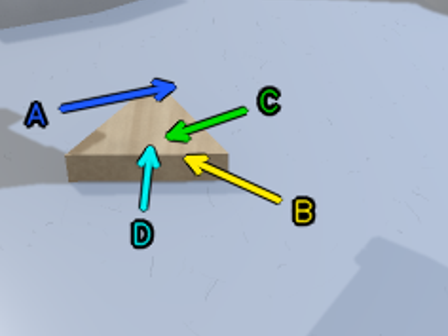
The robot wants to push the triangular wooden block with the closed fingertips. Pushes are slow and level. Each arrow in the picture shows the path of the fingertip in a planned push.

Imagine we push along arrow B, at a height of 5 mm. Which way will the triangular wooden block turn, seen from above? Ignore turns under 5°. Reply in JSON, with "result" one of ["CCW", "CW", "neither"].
{"result": "CCW"}
